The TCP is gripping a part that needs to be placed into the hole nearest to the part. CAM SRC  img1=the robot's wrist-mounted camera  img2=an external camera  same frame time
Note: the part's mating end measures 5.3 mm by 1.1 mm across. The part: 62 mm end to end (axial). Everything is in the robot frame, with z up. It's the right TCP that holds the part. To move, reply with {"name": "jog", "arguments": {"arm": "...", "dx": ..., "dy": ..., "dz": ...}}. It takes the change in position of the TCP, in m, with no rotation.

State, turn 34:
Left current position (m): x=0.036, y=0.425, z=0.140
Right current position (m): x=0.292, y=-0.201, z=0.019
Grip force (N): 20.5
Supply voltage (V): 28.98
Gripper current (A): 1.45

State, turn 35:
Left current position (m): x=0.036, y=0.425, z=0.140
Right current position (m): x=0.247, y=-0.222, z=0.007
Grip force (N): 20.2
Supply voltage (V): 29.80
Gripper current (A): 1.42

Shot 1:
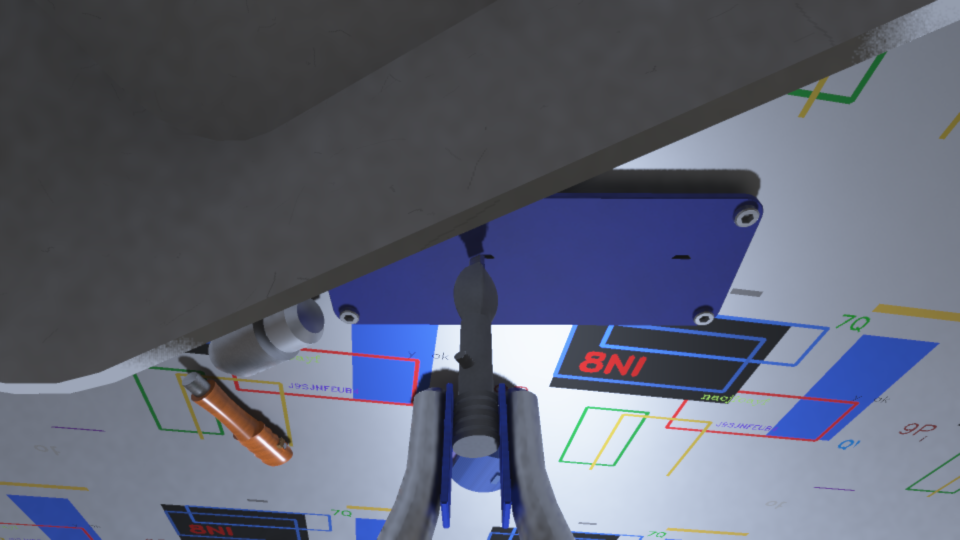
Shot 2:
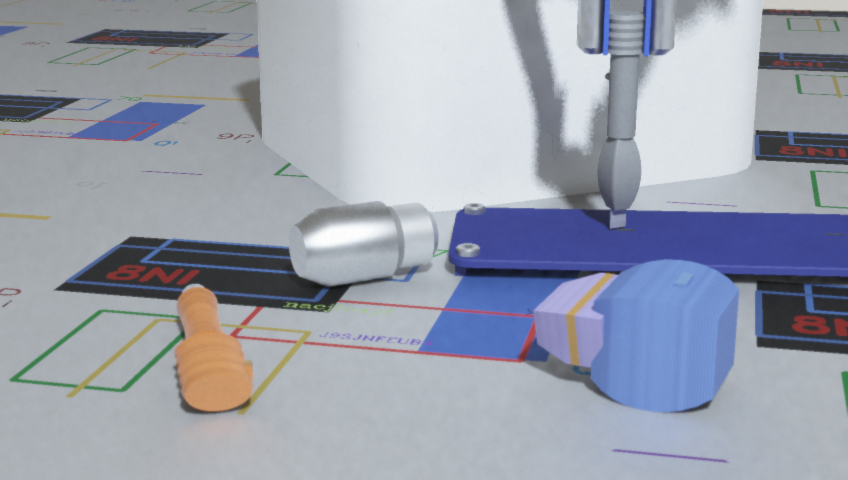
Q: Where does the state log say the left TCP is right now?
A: x=0.036, y=0.425, z=0.140
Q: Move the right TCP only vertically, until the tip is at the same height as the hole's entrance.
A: {"name": "jog", "arguments": {"arm": "right", "dx": 0.000, "dy": 0.000, "dz": -0.001}}
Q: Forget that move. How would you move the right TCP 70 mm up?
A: {"name": "jog", "arguments": {"arm": "right", "dx": 0.000, "dy": 0.000, "dz": 0.070}}
